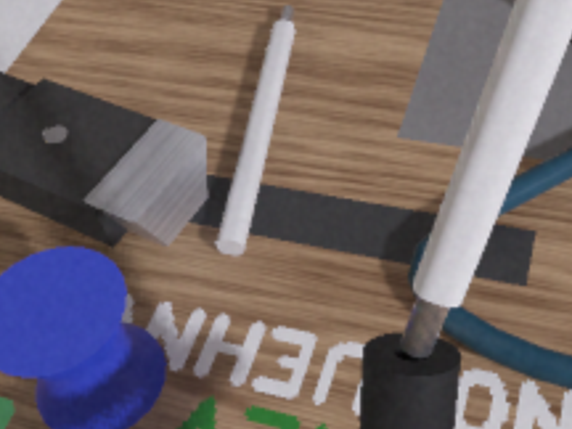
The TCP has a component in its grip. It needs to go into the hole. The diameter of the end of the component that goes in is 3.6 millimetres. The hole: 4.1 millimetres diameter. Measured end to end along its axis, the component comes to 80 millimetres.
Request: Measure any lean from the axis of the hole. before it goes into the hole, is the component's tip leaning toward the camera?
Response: no
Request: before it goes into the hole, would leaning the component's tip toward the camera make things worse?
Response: no
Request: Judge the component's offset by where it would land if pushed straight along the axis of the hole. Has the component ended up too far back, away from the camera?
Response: No
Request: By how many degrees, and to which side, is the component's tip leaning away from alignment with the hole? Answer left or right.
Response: 14 degrees, left
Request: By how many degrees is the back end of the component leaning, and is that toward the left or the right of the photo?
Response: 14°, toward the right.
